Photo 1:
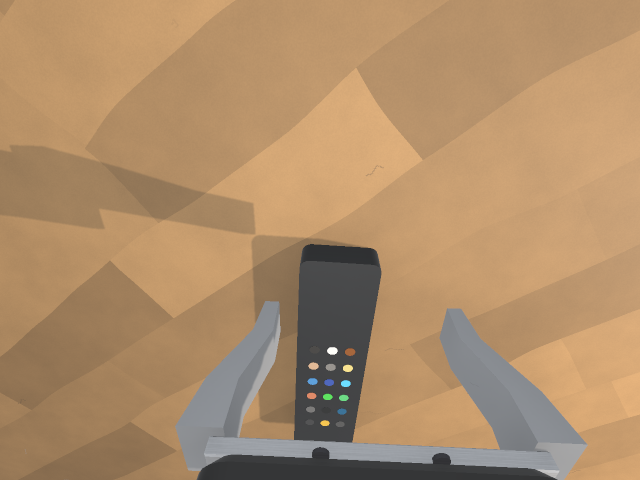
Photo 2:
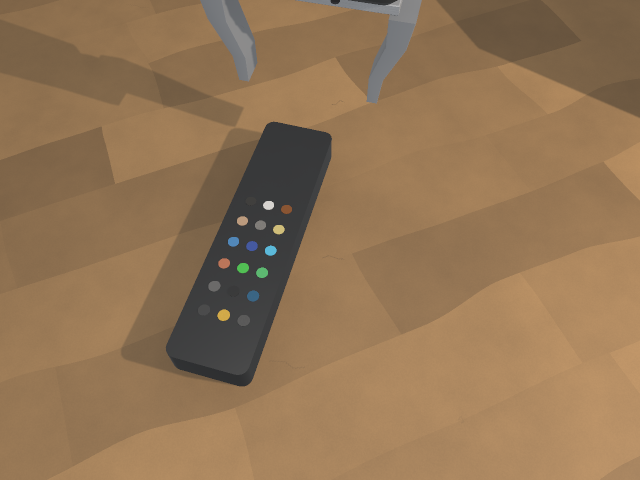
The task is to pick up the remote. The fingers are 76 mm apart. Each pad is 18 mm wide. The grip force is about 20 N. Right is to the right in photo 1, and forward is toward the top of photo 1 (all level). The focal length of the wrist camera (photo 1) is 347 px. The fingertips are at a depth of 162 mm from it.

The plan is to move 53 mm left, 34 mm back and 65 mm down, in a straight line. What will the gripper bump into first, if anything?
The remote
